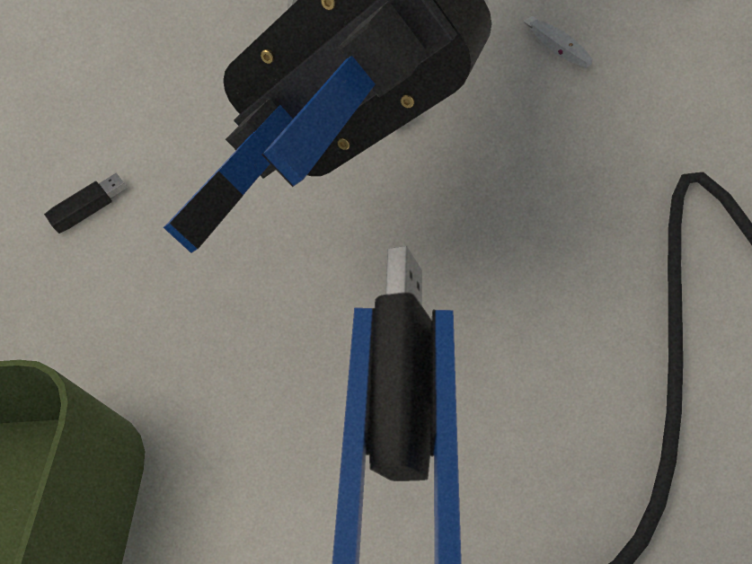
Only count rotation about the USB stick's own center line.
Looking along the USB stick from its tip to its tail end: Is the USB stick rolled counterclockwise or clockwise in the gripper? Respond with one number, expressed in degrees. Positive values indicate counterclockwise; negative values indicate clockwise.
-19
